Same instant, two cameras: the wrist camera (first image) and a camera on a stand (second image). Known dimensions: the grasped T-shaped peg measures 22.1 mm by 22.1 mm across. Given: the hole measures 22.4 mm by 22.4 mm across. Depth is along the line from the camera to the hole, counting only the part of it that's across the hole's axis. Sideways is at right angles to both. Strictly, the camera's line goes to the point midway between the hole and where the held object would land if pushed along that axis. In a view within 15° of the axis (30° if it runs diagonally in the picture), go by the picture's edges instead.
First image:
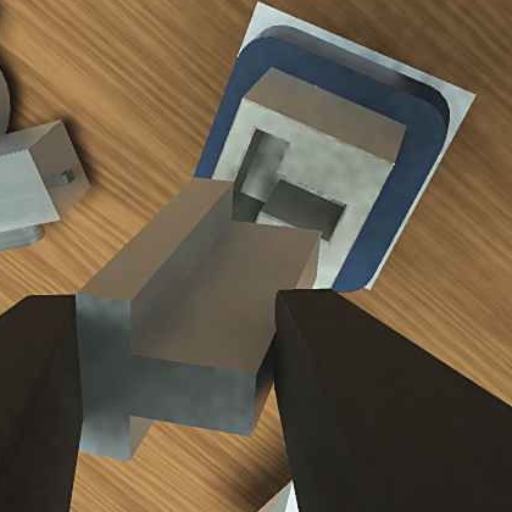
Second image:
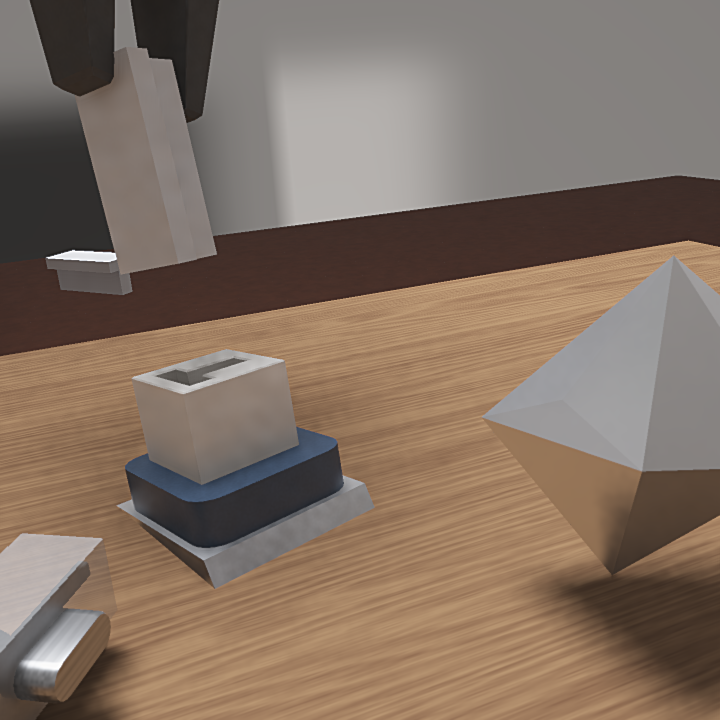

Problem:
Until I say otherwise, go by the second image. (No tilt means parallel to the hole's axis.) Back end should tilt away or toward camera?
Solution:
toward
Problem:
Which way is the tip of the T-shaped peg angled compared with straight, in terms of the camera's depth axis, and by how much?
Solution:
Toward the camera, 5°
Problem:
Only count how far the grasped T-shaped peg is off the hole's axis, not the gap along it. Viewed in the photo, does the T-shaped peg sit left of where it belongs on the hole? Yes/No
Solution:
Yes
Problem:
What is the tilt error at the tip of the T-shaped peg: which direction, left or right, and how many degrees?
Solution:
Right, 2°
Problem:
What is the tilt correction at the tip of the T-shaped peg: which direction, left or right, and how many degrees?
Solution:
Left, 2°
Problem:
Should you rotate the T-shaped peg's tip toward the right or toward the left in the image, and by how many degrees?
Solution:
Toward the left, 2°
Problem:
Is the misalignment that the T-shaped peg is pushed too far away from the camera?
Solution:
Yes
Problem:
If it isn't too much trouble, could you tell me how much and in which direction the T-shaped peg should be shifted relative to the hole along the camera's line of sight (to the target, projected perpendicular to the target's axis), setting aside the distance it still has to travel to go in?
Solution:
3 mm toward the camera
